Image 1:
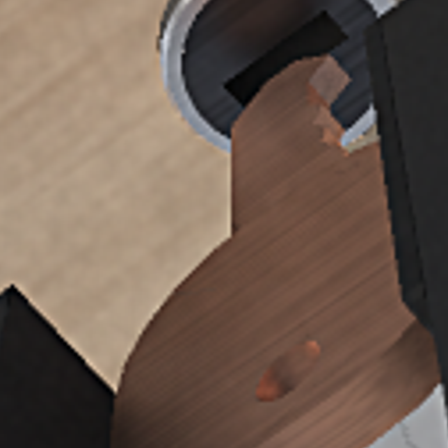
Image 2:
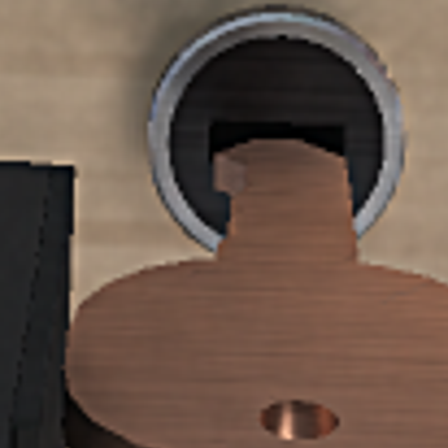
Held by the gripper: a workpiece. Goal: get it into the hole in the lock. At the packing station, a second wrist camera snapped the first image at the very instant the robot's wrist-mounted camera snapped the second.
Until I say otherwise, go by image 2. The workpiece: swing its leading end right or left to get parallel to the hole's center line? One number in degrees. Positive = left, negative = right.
0.4
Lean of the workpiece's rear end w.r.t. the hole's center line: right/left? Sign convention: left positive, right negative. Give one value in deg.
0.4
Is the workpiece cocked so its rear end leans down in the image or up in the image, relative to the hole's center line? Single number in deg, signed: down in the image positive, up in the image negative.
7.0
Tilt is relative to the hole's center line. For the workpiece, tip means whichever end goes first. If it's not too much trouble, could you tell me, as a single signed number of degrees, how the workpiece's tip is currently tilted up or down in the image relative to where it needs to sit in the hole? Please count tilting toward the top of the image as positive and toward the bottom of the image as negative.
+7.0°
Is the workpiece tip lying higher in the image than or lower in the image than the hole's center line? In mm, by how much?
0.0 mm
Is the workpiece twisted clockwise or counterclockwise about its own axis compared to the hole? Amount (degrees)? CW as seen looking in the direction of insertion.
0.0°
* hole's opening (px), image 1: (285, 60)
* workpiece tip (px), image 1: (291, 83)
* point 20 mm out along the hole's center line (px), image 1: (315, 218)
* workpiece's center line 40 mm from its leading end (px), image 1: (308, 406)
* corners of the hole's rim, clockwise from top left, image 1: (221, 84), (324, 9), (349, 37), (247, 111)
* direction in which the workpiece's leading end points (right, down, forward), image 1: [0.00, -0.34, 0.94]
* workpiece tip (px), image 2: (277, 155)
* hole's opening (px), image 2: (277, 143)
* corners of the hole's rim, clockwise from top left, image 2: (210, 119), (345, 124), (343, 166), (208, 161)
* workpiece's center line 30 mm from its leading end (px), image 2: (291, 368)
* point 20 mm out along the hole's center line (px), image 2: (288, 230)
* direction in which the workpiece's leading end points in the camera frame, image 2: [-0.04, -0.17, 0.98]
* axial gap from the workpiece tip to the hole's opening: 3.3 mm
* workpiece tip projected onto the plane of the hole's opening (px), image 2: (275, 142)
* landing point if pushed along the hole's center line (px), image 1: (287, 60)
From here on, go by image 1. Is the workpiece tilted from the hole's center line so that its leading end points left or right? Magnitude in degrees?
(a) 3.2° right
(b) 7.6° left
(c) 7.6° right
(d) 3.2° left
a
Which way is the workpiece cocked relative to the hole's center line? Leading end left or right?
right
